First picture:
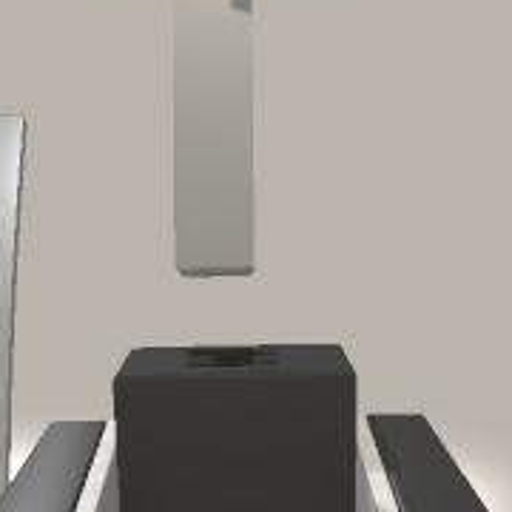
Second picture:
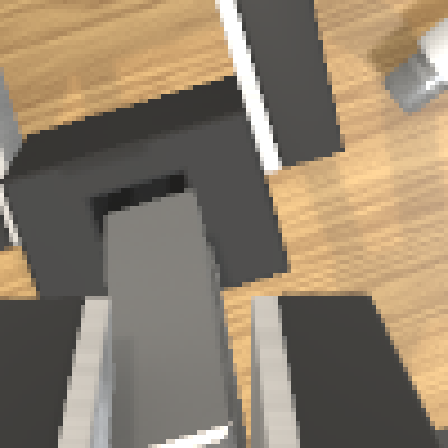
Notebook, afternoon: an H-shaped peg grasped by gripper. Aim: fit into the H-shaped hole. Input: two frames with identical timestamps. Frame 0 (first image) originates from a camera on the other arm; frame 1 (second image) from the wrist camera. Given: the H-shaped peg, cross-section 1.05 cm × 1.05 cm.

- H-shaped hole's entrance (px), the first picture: [234, 357]
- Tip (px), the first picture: [216, 275]
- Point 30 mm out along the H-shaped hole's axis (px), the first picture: [231, 141]
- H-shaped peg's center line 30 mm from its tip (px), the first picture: [213, 61]
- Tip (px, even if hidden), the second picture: [162, 239]
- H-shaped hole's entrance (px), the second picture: [148, 231]
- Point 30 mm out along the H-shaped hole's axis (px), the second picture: [142, 294]
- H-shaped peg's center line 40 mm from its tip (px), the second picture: [177, 394]
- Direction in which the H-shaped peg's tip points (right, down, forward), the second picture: [-0.14, -0.47, 0.87]
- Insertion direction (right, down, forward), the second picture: [-0.09, -0.34, 0.93]
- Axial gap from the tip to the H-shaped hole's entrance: 1.2 cm
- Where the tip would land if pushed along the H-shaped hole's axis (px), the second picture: [163, 217]
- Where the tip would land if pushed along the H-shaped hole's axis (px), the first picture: [217, 359]
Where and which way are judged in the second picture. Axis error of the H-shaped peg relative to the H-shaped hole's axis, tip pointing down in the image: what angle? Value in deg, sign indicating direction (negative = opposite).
-8
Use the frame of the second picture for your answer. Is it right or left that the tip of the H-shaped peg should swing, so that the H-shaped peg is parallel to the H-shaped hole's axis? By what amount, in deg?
Right, 3°
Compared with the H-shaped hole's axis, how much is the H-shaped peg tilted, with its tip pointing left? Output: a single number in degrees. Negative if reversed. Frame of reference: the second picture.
+3
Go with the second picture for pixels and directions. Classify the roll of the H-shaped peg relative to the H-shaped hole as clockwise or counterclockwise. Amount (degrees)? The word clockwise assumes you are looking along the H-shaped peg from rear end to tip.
0°
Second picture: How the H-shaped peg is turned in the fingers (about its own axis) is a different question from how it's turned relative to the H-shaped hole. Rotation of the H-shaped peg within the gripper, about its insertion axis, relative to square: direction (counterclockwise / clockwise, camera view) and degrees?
counterclockwise, 15°
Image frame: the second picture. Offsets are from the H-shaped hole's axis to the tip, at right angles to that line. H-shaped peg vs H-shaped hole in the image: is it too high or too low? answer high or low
high
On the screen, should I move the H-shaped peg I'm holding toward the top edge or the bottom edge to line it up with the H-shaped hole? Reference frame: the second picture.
bottom
